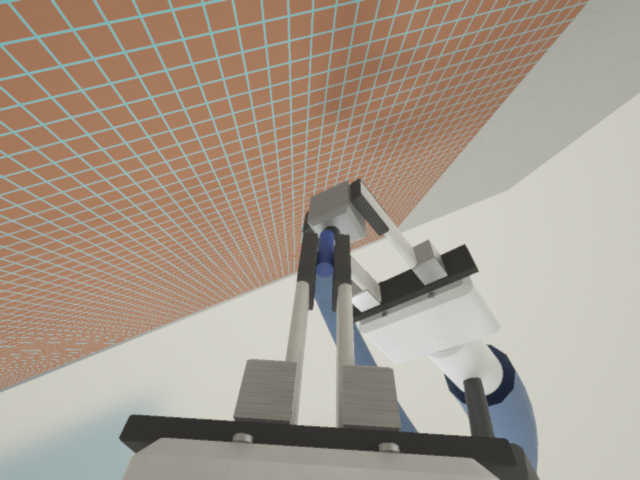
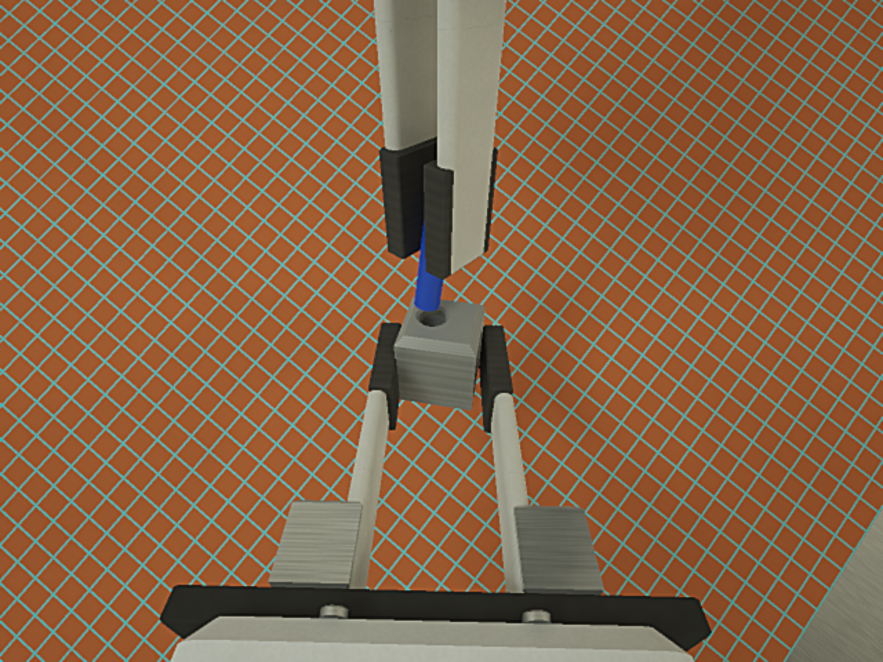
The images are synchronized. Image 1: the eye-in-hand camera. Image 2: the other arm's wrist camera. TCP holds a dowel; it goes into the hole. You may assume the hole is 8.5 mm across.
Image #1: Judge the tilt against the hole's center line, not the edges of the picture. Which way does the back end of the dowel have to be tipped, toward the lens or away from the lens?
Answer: Away from the lens
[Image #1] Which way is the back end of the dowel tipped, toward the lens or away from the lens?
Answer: Toward the lens
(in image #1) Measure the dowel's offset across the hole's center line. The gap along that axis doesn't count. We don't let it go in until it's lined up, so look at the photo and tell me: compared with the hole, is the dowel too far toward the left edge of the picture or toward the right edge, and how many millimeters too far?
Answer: Toward the left edge, 2.3 mm
